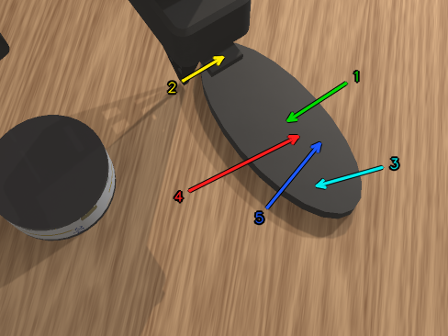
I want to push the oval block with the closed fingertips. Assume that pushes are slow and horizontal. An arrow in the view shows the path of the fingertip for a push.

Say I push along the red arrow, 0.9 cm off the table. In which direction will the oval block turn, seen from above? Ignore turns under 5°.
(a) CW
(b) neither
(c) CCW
c
